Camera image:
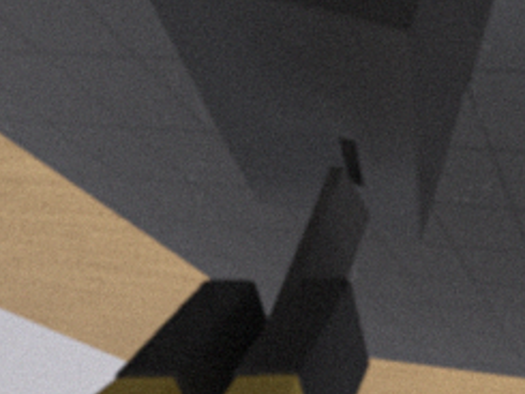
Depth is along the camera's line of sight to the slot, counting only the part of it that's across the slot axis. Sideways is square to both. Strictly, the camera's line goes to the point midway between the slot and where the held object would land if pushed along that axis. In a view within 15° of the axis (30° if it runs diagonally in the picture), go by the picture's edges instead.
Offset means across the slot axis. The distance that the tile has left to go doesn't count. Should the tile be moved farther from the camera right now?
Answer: Yes

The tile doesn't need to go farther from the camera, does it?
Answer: Yes, it does.

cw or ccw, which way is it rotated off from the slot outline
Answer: ccw

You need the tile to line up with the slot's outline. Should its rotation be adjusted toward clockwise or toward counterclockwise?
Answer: It should be adjusted toward clockwise.

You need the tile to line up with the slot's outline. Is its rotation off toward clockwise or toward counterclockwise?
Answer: It's off toward counterclockwise.

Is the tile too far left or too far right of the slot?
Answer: right

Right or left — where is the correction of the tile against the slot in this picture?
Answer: Left
